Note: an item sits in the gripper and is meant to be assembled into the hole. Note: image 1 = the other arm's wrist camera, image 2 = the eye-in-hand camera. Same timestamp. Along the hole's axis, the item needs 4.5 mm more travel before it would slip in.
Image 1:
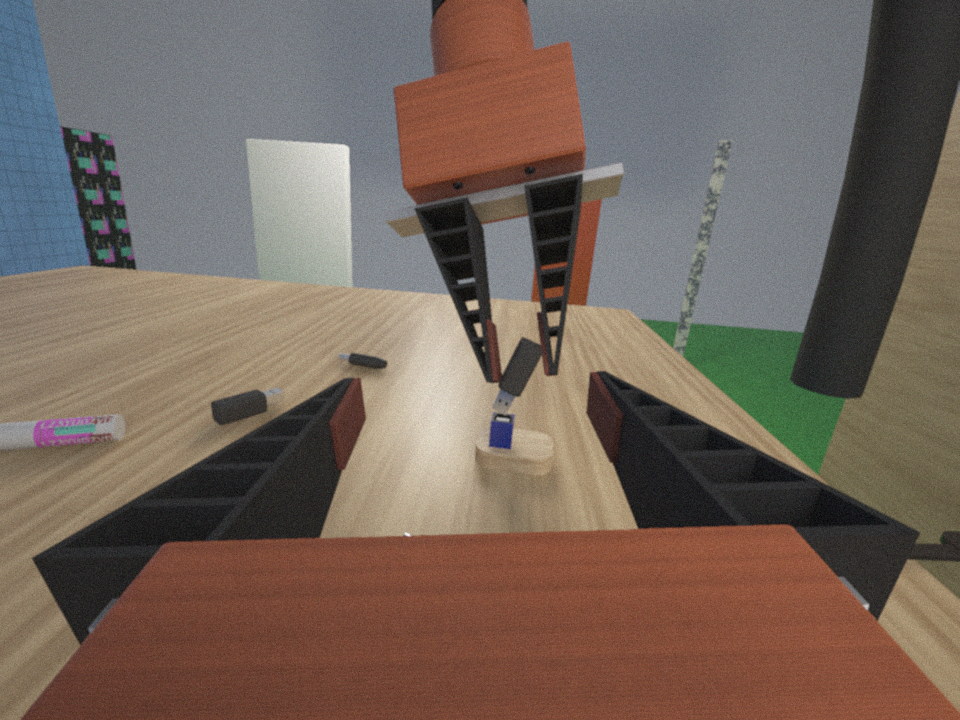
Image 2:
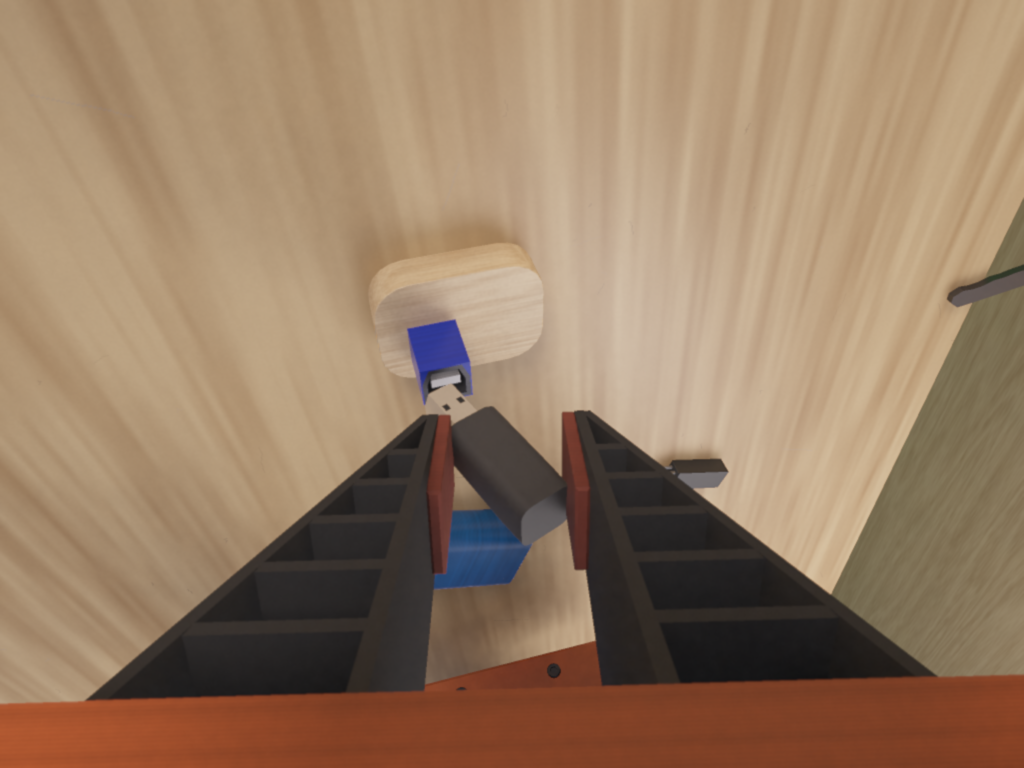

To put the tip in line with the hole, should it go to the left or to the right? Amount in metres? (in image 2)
0.002 m right
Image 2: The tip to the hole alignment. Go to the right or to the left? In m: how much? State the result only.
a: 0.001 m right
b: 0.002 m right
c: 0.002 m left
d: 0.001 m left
b
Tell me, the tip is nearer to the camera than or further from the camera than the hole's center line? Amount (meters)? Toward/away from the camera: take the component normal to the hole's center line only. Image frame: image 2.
0.001 m nearer
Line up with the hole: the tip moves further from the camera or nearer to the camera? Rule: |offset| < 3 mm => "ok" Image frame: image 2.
ok
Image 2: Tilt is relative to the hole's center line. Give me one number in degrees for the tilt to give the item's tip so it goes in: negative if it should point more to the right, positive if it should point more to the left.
-20°
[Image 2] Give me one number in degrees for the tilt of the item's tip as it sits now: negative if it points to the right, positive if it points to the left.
+20°
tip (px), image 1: (499, 408)
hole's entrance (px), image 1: (503, 417)
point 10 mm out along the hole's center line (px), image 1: (504, 399)
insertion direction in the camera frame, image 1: [-0.07, 0.94, 0.33]
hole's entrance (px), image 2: (446, 383)
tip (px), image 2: (440, 399)
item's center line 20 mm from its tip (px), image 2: (493, 457)
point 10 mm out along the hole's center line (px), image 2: (456, 416)
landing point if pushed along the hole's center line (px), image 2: (436, 385)
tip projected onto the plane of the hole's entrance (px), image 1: (498, 416)
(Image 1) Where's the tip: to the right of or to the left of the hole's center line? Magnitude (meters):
0.002 m left
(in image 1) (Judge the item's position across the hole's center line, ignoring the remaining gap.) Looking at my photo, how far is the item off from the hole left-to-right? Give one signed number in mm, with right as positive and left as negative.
-2 mm
